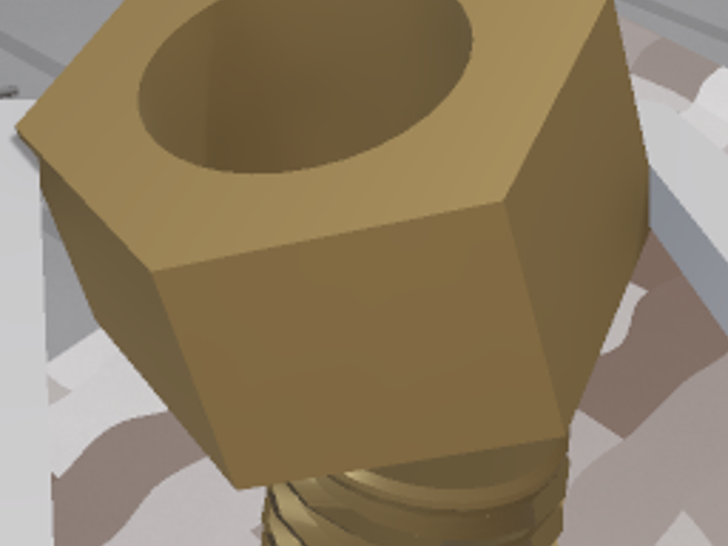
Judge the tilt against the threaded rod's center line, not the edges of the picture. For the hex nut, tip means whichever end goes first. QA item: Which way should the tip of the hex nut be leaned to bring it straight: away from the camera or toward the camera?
The tip should be leaned 11.7° toward the camera.
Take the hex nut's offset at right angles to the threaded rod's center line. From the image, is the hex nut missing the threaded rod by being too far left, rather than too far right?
Yes
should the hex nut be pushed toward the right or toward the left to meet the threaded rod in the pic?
toward the right
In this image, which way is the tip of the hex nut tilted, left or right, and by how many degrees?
Right, 16.6 degrees
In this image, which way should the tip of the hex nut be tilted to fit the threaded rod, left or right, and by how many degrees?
Left, 16.6 degrees
